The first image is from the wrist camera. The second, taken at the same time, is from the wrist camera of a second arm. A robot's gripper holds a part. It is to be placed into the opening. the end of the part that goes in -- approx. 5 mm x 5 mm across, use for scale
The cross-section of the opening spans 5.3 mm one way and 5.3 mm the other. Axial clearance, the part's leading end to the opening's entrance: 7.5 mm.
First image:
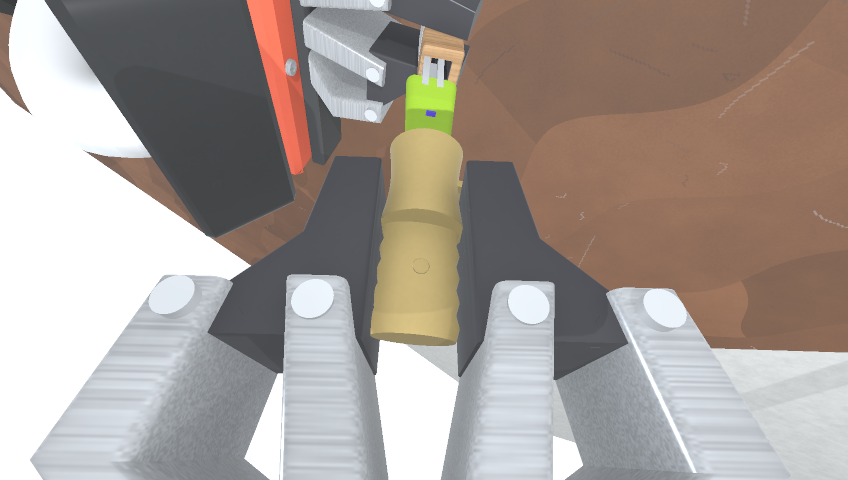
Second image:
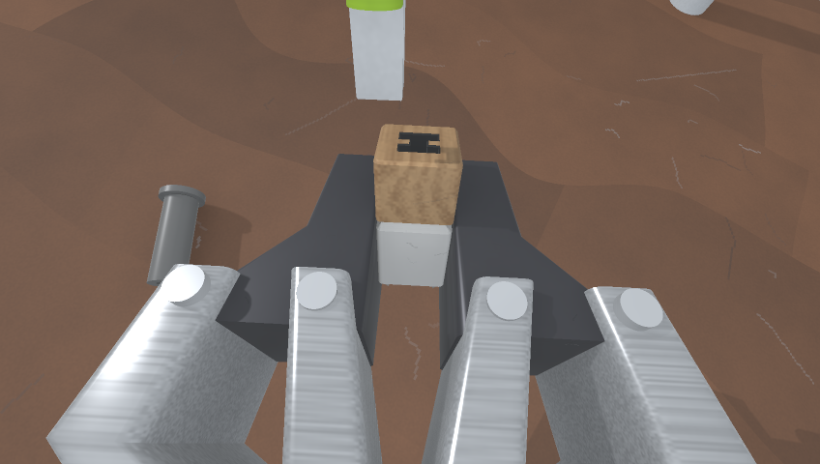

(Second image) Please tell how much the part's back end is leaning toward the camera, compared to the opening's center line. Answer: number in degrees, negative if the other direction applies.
+2
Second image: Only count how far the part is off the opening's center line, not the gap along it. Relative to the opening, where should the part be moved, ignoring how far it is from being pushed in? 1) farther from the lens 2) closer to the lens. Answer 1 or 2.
1
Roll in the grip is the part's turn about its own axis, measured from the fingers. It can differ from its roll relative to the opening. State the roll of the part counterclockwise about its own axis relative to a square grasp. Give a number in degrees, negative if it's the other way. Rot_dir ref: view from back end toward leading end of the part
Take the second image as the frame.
-7
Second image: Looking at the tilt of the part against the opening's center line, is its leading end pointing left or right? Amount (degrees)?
0°
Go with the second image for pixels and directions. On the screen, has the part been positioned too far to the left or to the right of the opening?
It has been positioned too far to the left.
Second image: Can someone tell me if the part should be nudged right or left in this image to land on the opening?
It should be nudged right.
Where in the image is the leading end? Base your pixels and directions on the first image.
(432, 66)
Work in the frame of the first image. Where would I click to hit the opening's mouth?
(439, 69)
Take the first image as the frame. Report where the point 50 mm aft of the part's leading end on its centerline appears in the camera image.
(421, 229)
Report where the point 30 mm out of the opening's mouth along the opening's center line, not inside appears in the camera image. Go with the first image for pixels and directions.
(441, 144)
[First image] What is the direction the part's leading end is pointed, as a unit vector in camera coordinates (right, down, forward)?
[0.05, -0.84, 0.55]
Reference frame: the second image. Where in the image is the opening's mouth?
(419, 142)
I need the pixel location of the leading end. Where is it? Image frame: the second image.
(381, 91)
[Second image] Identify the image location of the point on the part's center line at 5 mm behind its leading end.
(380, 42)
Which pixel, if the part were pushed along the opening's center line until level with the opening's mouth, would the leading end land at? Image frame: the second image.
(382, 151)
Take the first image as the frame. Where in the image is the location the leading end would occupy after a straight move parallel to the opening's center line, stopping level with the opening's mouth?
(432, 50)
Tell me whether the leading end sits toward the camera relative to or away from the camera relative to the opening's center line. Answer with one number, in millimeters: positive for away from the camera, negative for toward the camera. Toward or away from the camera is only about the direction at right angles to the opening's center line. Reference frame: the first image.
-5.2
